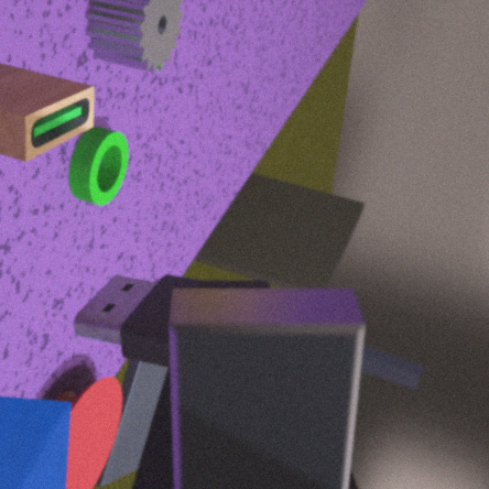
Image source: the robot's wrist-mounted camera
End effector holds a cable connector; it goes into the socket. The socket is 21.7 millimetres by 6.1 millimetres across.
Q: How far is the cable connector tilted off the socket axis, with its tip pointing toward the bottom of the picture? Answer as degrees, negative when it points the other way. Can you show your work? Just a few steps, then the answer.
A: Tip at [96, 303]
10 mm back along its center line: [136, 311]
If it were straight, that would be at [135, 317]
The difference has a component of 5.8 px toward the top of the picture
At about 4.48 px/mm, that's 5.8 / 4.48 = 1.3 mm
Its rear end leans asin(1.3 / 10) = 7° that way, so its tip points toward the bottom of the picture
Final answer: +7
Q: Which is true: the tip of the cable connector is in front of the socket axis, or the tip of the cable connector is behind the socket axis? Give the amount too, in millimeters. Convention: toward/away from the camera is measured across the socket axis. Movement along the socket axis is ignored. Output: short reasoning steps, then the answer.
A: Tip at [96, 303], socket at [62, 121]
Gap along the axis ≈ 10.8 mm
Pushed straight in, it lands at [56, 290]
Its miss has a component of 46.1 px away from the viewer
Scale that way ≈ 2.26 px/mm
Offset = 46.1 / 2.26 = 20.4 mm
Final answer: Behind, 20.4 mm
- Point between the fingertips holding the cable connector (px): [232, 317]
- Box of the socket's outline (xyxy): [30, 97, 89, 148]
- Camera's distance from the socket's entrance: 15.6 cm
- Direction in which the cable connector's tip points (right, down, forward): [-0.94, -0.14, 0.30]
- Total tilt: 7°
